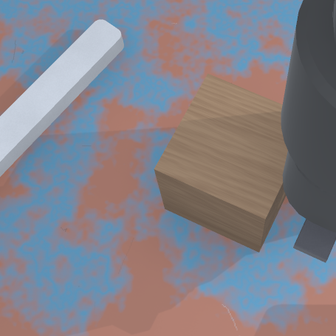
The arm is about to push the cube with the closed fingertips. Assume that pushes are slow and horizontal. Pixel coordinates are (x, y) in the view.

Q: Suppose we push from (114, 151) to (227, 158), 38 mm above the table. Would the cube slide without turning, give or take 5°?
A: Yes.
